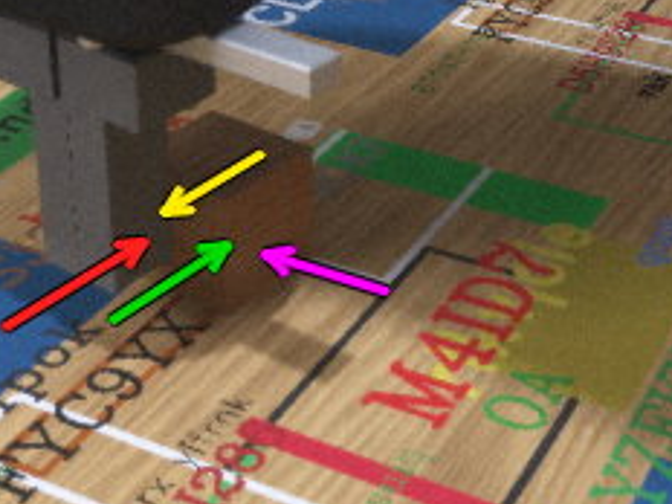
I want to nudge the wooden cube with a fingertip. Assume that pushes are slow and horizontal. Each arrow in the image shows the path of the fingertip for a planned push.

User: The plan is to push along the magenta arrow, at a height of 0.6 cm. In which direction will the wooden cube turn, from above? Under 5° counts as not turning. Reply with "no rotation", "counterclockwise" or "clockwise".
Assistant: no rotation
